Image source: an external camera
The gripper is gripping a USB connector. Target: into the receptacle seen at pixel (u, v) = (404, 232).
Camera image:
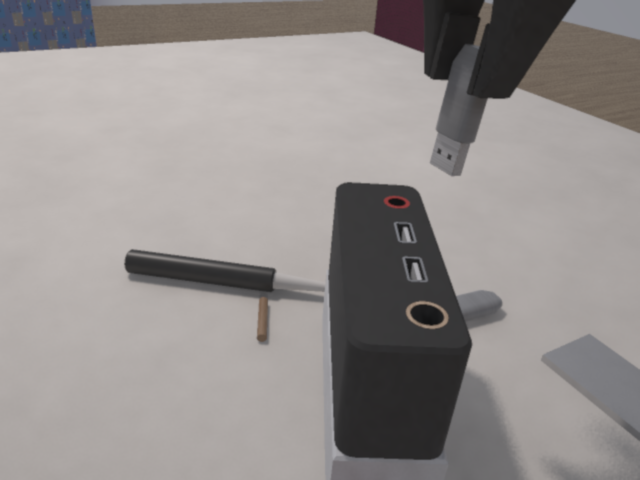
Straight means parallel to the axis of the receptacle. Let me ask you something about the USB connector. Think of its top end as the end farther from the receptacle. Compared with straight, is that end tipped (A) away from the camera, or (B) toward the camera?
A
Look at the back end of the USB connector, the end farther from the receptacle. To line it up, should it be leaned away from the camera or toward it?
Toward it
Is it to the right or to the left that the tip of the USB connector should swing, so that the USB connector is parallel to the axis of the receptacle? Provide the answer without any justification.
Right
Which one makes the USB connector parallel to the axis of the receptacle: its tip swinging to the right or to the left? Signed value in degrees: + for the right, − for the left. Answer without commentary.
4.5
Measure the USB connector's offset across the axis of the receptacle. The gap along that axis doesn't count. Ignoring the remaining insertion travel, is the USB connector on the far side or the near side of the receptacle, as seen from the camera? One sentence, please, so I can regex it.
It is on the far side.
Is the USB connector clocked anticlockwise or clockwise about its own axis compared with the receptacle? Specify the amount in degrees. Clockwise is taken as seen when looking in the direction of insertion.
Anticlockwise, 28.0 degrees
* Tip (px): (444, 169)
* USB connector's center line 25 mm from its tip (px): (465, 97)
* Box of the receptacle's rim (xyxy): [395, 223, 414, 241]
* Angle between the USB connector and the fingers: 0.0 degrees
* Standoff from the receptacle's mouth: 22.5 mm
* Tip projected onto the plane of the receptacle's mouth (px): (433, 225)
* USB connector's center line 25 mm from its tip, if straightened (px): (459, 98)
